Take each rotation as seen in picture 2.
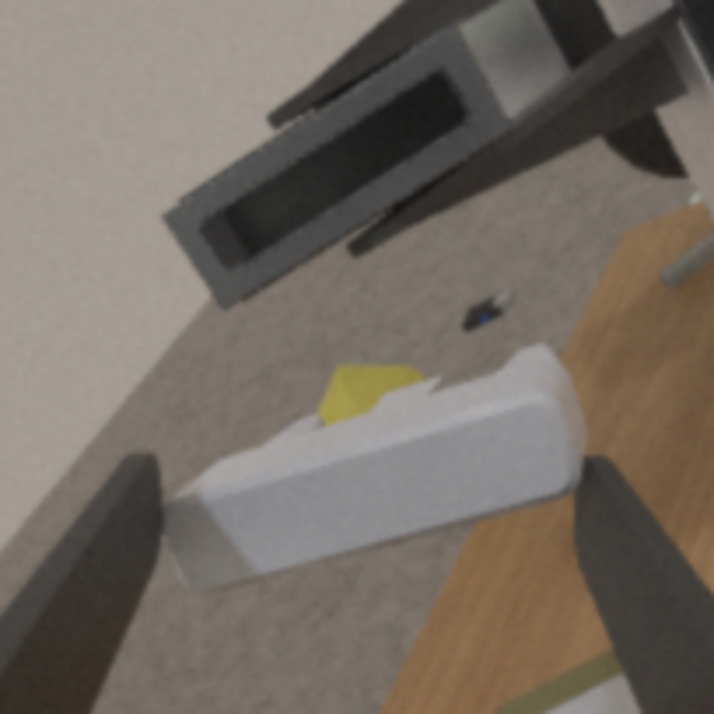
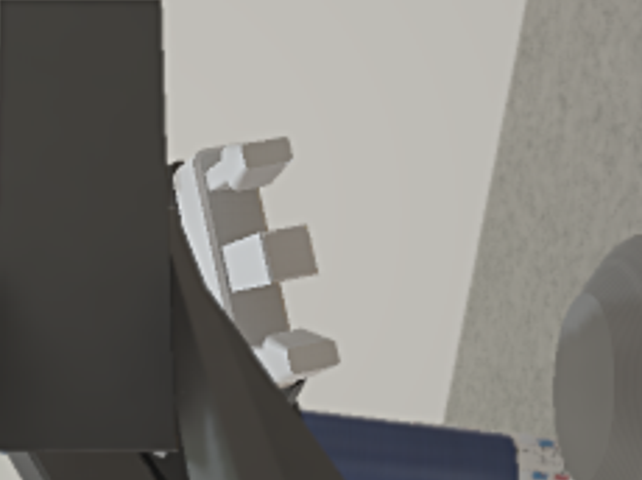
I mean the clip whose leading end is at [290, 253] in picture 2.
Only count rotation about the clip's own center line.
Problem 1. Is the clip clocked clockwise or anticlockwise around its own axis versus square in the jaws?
clockwise
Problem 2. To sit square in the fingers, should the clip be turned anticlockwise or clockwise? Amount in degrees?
21° anticlockwise
